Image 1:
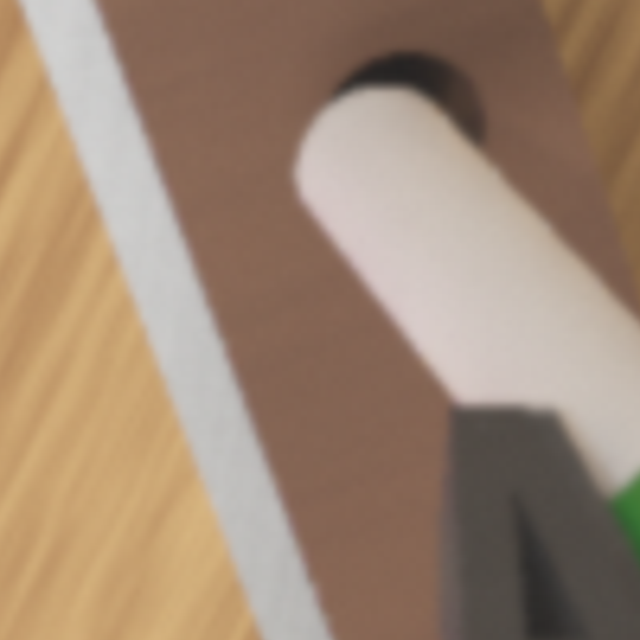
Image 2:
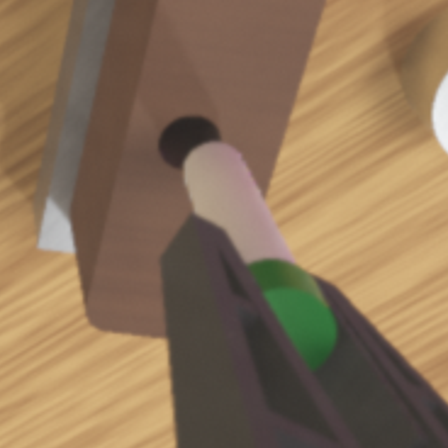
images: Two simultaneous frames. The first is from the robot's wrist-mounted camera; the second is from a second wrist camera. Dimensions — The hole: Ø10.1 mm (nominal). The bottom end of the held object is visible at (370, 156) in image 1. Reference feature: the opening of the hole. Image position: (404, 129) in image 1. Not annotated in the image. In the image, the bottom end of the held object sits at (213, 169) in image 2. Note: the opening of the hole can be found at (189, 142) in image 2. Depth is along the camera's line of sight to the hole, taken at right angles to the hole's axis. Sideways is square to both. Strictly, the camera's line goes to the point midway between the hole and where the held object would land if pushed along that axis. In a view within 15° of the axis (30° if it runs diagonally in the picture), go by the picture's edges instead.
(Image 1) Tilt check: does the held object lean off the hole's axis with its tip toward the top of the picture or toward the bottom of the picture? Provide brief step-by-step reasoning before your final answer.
Tip at (370, 156)
30 mm back along its center line: (562, 380)
If it were straight, that would be at (484, 327)
The difference has a component of 56.7 px toward the bottom of the picture
At about 18.73 px/mm, that's 56.7 / 18.73 = 3.0 mm
Its rear end leans asin(3.0 / 30) = 6° that way, so its tip points toward the top of the picture
So: Up
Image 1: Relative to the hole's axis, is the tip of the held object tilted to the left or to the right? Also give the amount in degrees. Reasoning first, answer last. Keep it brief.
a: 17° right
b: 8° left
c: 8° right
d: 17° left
Tip at (370, 156)
30 mm back along its center line: (562, 380)
If it were straight, that would be at (484, 327)
The difference has a component of 84.0 px to the right
At about 19.89 px/mm, that's 84.0 / 19.89 = 4.2 mm
Its rear end leans asin(4.2 / 30) = 8° that way, so its tip points to the left
So: b
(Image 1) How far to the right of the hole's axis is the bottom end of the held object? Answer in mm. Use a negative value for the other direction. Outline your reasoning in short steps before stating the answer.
Tip at (370, 156), hole at (404, 129)
Gap along the axis ≈ 5.8 mm
Pushed straight in, it lands at (352, 129)
Its miss has a component of 52.2 px to the left
Scale that way ≈ 16.23 px/mm
Offset = 52.2 / 16.23 = 3.2 mm
So: -3.2
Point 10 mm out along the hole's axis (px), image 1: (439, 177)
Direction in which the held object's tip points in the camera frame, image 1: [-0.13, -0.36, 0.92]
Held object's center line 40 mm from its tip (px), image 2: (258, 276)
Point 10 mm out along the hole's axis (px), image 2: (201, 172)
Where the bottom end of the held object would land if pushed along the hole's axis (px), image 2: (206, 151)
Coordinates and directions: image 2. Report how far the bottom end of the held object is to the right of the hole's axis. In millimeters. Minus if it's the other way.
1.9
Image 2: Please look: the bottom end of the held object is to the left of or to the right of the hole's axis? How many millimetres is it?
Right, 1.9 mm
